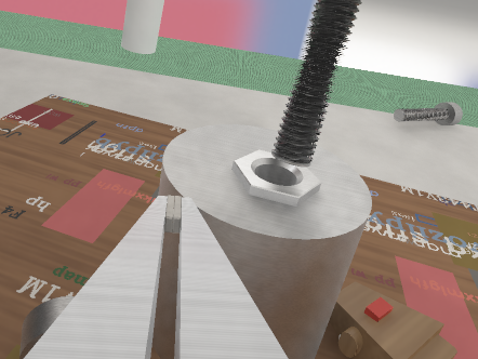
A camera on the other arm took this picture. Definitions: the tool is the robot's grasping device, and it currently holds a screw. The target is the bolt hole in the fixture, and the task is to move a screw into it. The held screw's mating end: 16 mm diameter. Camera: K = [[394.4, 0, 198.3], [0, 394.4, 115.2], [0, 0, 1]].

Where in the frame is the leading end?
[290, 159]

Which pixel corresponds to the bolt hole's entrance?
[276, 170]

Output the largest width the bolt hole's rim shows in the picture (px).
44

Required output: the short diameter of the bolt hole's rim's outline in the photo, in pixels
20

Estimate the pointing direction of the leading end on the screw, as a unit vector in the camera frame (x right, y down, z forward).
[-0.24, 0.95, 0.19]

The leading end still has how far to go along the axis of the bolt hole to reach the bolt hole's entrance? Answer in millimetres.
8.5 mm

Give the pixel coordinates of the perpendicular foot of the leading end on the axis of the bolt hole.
[281, 152]

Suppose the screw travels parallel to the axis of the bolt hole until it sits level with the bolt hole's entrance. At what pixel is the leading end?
[285, 178]

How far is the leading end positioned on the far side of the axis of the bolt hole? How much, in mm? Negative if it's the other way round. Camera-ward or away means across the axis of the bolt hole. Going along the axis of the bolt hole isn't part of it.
-4.0

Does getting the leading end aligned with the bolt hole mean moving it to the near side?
no

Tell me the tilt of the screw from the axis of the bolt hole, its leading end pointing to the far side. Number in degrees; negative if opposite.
-12.9

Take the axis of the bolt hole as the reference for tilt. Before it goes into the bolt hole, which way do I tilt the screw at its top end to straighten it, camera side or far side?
Camera side

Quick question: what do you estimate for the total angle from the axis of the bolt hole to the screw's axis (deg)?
13.0
